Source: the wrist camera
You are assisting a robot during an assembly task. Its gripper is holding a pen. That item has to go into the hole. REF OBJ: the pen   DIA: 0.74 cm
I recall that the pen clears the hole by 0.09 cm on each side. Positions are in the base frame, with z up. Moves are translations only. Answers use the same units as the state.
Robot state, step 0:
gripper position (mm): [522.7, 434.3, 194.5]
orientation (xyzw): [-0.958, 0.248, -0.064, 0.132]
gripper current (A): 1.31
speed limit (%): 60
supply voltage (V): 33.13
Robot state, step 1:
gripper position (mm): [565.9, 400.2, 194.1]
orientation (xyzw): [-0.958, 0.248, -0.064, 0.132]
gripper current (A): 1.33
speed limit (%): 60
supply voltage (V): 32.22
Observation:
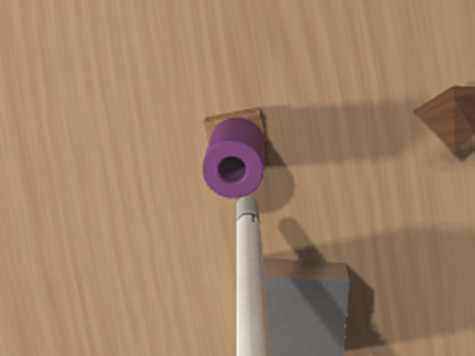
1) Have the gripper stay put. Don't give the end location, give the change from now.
[0.0, 0.0, 0.0]

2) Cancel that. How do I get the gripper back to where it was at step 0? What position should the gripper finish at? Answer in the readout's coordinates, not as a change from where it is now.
[522.7, 434.3, 194.5]
